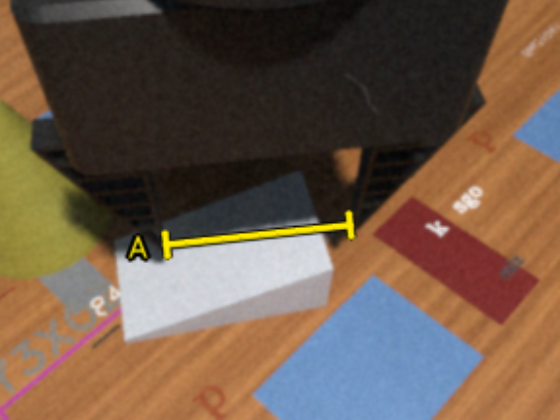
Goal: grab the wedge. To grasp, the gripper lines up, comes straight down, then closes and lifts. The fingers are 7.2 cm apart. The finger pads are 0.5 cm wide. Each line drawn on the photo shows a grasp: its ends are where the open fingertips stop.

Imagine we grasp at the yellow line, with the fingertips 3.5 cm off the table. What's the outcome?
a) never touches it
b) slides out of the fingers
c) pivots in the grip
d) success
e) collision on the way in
a
